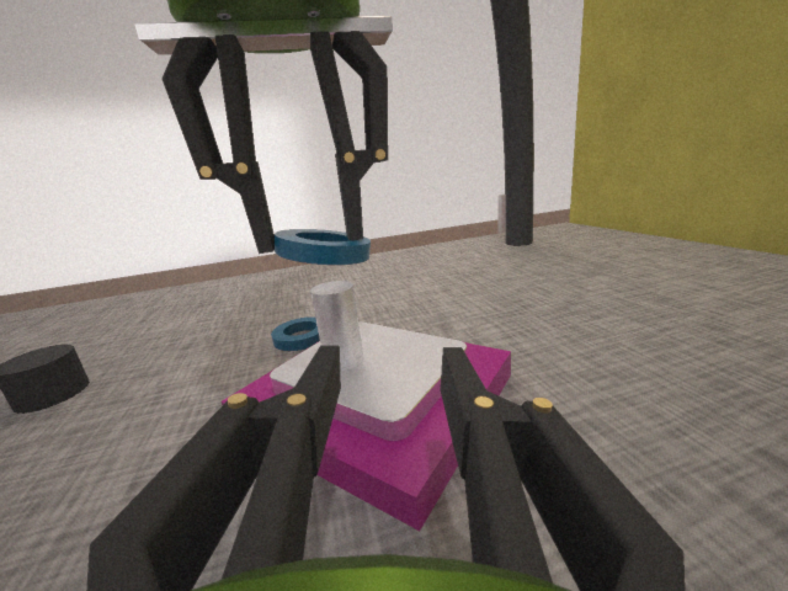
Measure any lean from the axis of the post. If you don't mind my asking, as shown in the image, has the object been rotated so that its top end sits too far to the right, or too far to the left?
Its top end sits 12° too far to the right.
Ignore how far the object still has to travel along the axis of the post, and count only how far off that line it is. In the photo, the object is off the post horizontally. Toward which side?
The left side
